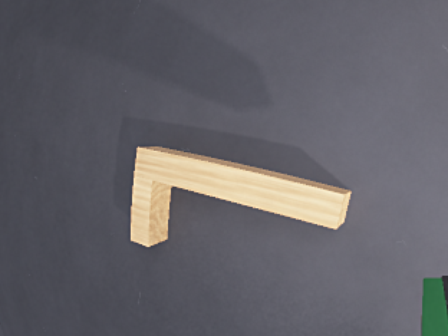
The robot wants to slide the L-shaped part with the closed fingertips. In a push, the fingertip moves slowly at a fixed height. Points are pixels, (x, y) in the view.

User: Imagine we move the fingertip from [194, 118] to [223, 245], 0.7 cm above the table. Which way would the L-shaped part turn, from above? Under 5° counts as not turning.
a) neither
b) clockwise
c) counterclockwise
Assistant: c
